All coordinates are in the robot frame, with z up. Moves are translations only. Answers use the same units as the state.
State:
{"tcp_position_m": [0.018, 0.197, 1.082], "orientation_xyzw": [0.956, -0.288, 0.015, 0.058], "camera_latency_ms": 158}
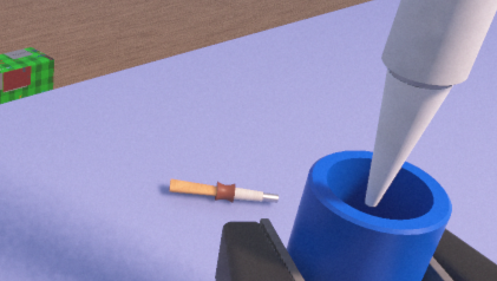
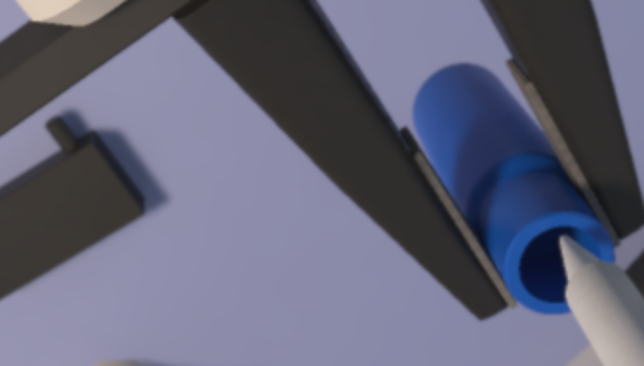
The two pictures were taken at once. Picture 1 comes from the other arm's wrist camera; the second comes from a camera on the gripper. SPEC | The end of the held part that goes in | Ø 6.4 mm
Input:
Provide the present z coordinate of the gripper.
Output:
1.082 m

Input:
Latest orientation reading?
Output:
[0.956, -0.288, 0.015, 0.058]
